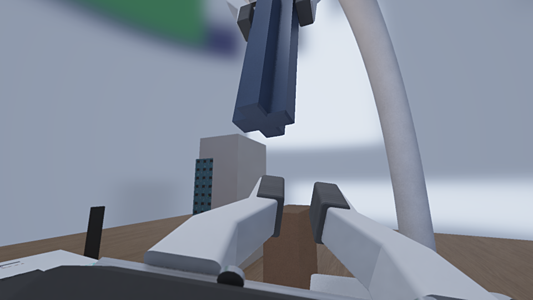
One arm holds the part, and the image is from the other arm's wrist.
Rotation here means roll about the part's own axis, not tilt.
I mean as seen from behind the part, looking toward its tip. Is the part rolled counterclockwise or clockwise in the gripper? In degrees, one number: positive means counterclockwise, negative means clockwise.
-8
